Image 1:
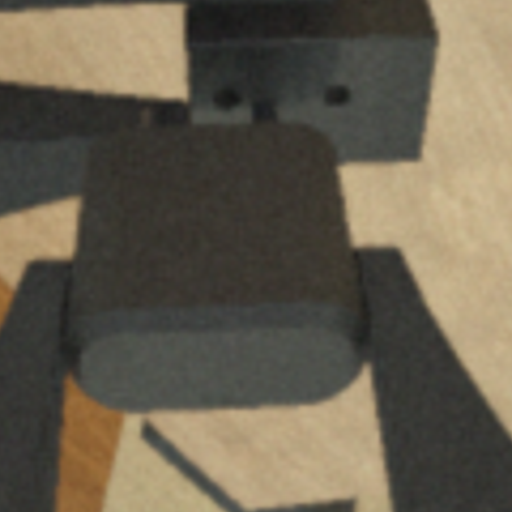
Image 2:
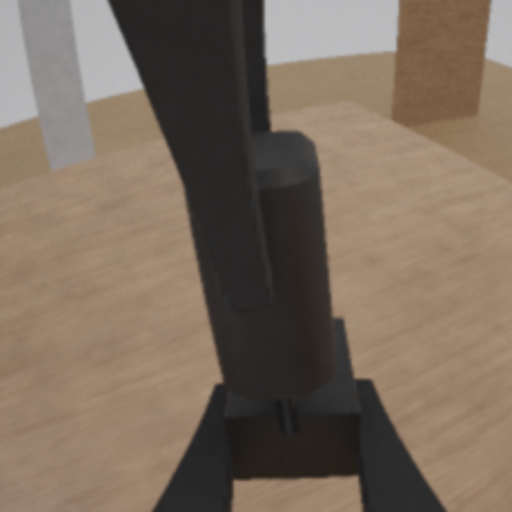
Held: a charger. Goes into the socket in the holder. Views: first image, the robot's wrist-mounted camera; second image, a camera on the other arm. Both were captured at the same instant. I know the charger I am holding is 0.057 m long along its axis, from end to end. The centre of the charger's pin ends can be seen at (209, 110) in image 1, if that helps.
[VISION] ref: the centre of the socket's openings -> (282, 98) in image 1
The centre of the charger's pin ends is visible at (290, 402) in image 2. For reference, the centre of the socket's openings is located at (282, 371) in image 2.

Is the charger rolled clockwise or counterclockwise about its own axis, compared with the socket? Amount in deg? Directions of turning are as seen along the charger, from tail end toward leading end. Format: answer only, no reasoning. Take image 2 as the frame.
0°

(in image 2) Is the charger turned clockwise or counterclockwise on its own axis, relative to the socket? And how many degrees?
0°

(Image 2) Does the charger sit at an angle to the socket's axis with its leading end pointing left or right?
right

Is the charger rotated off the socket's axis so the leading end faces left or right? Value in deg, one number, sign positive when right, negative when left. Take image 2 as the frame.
+5

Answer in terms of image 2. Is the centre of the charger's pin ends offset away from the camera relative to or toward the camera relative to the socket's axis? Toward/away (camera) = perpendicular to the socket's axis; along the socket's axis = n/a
toward

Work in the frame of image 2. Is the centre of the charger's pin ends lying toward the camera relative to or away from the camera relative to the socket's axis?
toward

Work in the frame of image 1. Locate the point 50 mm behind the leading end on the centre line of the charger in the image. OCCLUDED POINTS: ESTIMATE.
(215, 331)

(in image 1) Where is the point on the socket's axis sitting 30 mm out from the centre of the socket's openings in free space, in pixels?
(295, 228)

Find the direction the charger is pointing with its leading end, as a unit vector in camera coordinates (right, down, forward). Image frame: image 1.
[-0.08, -0.62, 0.78]

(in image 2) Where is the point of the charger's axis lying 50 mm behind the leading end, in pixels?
(259, 187)

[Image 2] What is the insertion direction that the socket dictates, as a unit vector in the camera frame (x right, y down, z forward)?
[-0.01, 0.87, 0.49]

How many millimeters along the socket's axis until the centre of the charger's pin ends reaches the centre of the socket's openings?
0.3 mm

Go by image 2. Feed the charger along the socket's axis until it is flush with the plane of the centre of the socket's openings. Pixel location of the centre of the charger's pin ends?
(290, 403)

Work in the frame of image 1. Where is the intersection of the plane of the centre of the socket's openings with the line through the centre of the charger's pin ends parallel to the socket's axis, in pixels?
(209, 109)
